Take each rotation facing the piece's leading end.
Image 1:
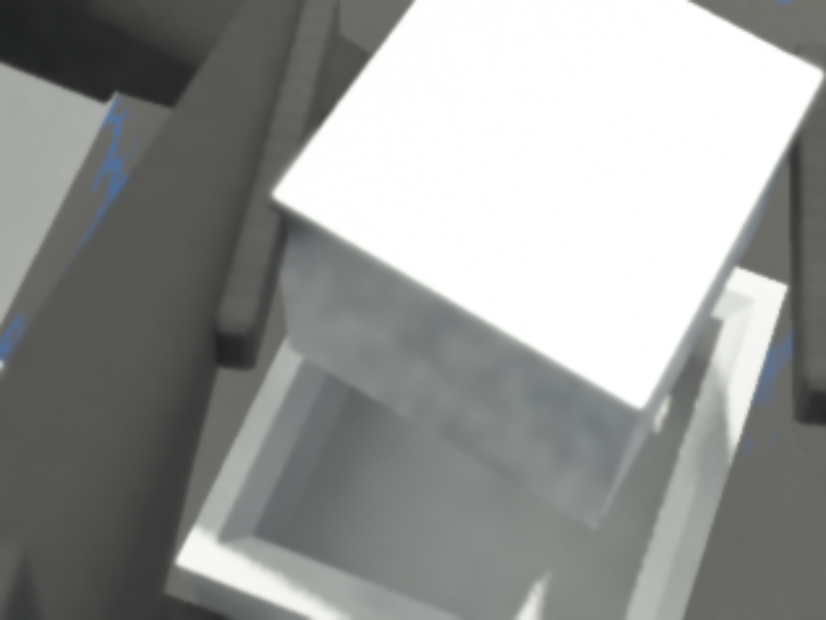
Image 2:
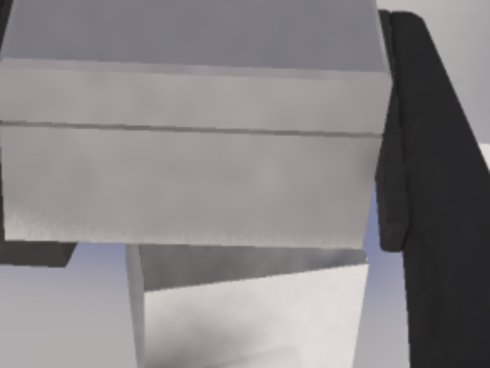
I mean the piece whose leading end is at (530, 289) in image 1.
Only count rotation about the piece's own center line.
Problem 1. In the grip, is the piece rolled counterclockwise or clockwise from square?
counterclockwise
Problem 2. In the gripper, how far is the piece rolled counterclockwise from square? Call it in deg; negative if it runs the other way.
24.0
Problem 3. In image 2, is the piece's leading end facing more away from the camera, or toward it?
toward
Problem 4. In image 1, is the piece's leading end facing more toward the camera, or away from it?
away
